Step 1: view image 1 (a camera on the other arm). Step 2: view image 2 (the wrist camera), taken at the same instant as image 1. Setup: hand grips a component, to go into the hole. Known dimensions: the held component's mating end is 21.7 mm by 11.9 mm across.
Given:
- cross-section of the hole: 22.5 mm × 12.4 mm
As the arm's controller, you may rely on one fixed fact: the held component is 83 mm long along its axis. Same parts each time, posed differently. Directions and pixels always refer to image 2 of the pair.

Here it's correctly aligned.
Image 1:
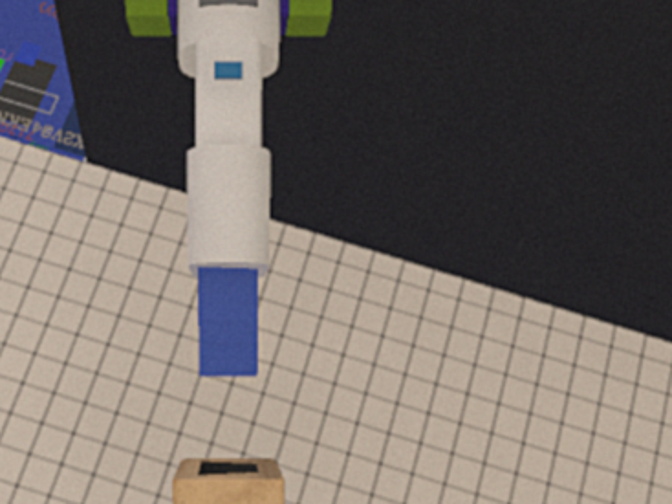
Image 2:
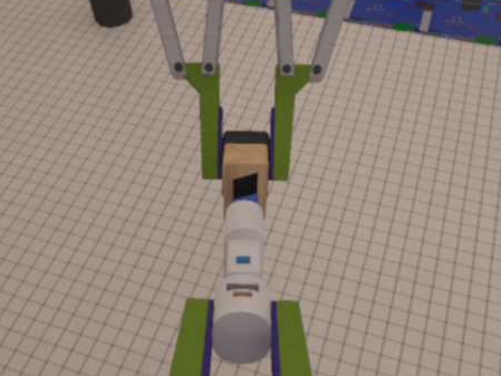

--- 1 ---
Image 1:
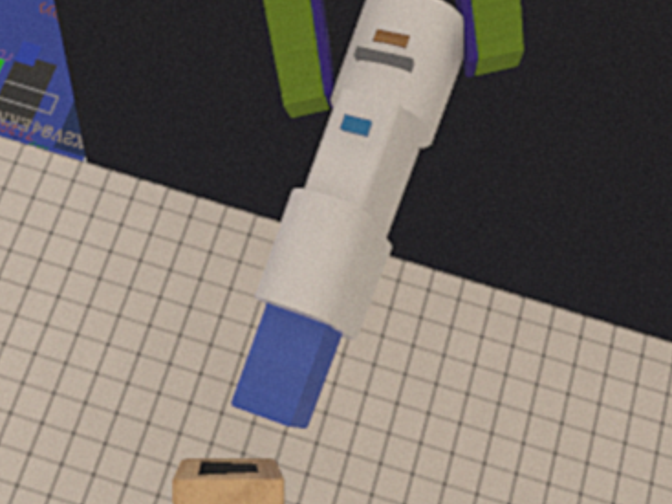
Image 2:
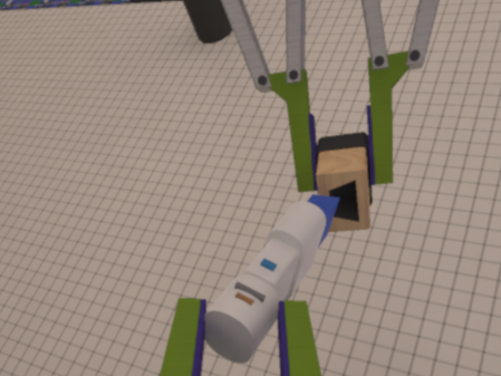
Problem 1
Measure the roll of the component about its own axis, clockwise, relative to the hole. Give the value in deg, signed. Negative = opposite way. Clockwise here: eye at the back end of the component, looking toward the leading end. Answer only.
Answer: 22

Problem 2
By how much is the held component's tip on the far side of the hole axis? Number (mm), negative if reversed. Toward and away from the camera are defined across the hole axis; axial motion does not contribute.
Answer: -1.8

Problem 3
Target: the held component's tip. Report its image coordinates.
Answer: [321, 210]

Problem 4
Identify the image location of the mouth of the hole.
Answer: [343, 202]

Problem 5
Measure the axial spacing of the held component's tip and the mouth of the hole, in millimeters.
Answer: 10.7

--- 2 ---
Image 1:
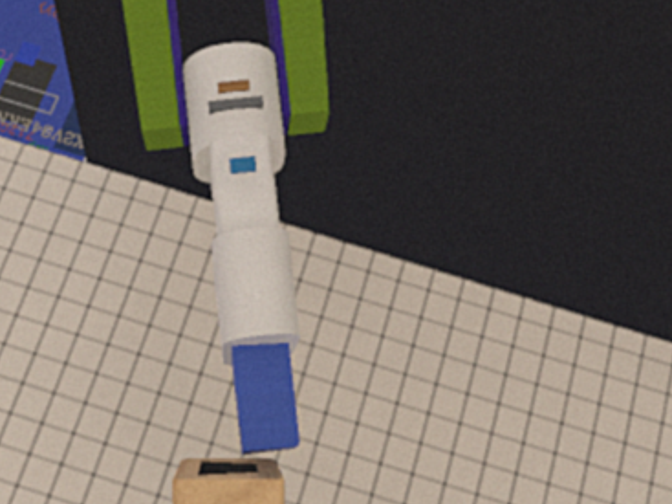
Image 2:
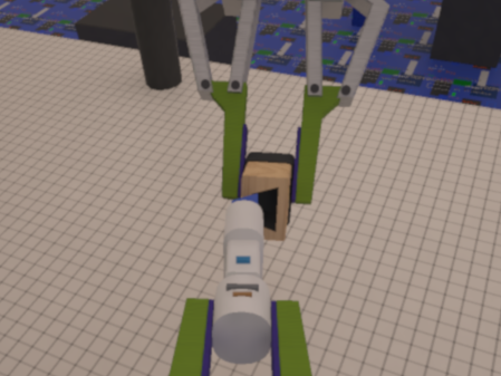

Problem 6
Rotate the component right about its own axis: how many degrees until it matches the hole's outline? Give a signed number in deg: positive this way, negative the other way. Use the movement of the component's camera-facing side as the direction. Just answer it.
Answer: 0

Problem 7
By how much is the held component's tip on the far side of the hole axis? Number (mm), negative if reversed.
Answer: 2.9

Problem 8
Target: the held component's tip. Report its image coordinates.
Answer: [244, 212]

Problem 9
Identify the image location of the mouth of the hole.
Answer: [264, 209]

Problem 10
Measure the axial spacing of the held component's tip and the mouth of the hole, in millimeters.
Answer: 3.6
